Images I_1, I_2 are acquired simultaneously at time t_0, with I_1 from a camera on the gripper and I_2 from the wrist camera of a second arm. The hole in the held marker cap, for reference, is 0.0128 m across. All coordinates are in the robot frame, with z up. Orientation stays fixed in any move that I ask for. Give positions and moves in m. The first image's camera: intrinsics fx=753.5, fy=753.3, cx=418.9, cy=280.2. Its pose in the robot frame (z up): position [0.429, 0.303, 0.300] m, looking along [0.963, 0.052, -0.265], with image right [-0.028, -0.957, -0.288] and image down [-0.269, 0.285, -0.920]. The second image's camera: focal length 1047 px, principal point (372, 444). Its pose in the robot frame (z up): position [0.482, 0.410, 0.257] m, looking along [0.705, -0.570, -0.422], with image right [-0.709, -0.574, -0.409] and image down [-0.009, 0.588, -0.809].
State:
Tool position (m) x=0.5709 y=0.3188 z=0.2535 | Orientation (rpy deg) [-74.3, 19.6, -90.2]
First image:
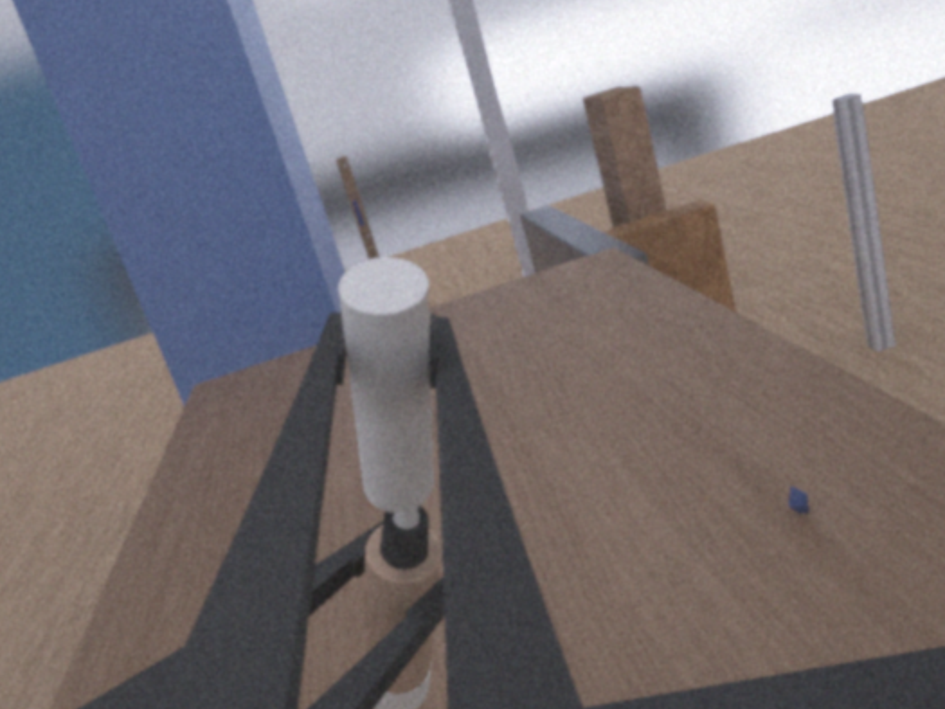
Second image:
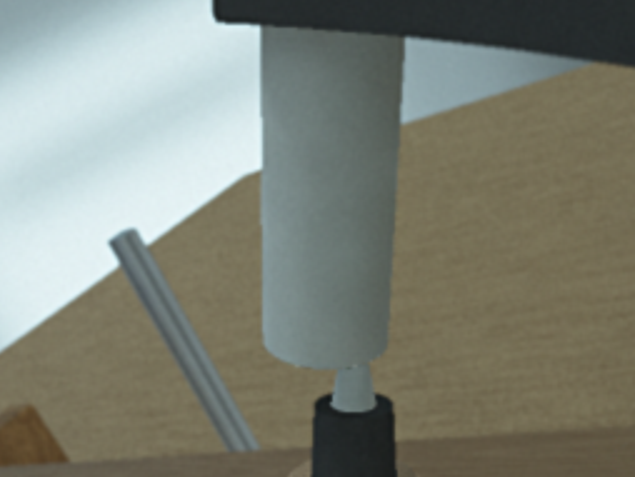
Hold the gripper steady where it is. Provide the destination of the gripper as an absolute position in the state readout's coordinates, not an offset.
x=0.5709 y=0.3188 z=0.2535

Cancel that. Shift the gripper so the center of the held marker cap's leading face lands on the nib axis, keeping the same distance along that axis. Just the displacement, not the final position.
x=-0.0028 y=-0.0017 z=-0.0015

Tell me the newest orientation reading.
[-74.3, 19.6, -90.2]
